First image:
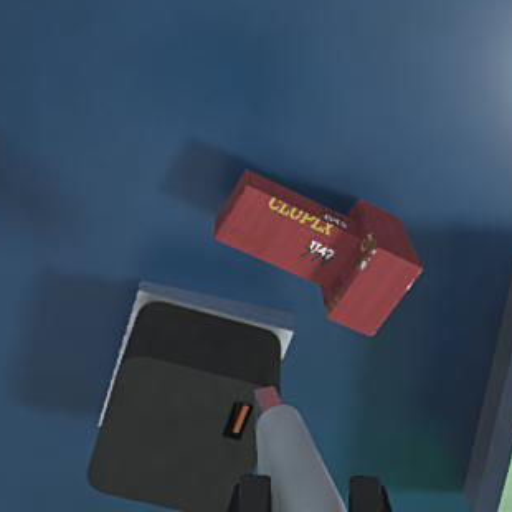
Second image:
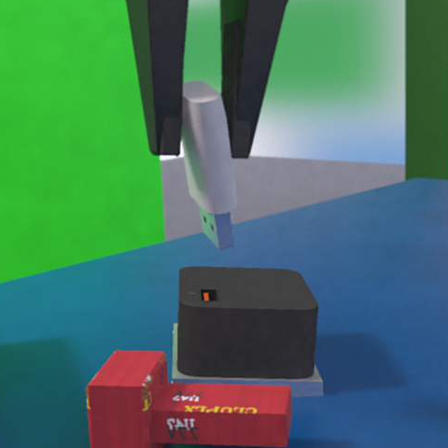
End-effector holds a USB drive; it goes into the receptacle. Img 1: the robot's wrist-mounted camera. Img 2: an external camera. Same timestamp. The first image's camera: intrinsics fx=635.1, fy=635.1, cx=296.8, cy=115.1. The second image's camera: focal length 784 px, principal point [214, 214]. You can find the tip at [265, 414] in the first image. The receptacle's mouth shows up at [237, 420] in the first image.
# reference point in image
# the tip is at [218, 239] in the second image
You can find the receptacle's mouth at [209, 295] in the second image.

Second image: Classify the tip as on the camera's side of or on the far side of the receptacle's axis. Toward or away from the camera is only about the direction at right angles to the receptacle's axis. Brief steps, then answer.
The second image: tip at [218, 239], receptacle at [209, 295]
The first image: tip at [265, 414], receptacle at [237, 420]
Let g be the gap along the axis, d the offset away from the second image's camera, and s the offset to the right in the second image
s ≈ 2.1 mm
In the second image it looks 15.3 mm out along the axis: 0.96 g + 0.28 d = 15.3
In the first image it looks -1.7 mm out along the axis: 0.72 g + 0.66 d - 0.19 s = -1.7
Solving: g = 24.2 mm, d = -28.4 mm
=> camera's side
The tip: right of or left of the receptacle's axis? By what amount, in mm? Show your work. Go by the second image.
Tip at [218, 239], receptacle at [209, 295]
Gap along the axis ≈ 24.3 mm
Pushed straight in, it lands at [215, 324]
Its miss has a component of 7.1 px right
Scale that way ≈ 3.37 px/mm
Offset = 7.1 / 3.37 = 2.1 mm
=> 2.1 mm right
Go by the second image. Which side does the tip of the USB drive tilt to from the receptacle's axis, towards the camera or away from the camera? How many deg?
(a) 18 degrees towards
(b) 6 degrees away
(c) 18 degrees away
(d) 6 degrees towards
c
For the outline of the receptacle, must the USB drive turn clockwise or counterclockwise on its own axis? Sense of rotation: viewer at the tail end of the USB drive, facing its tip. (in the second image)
clockwise
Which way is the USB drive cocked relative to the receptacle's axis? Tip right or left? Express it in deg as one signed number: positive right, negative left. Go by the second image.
+9
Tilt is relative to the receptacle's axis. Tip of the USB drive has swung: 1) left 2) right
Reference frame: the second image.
2
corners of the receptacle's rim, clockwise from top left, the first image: [234, 400], [254, 405], [239, 440], [221, 436]
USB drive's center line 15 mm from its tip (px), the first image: [283, 458]
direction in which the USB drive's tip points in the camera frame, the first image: [-0.28, -0.11, 0.95]
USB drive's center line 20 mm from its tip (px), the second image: [209, 173]
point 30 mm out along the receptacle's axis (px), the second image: [213, 201]
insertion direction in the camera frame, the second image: [-0.04, 0.98, 0.18]
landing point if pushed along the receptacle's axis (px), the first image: [268, 336]
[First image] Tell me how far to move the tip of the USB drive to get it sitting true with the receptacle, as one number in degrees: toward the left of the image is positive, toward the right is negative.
-14°
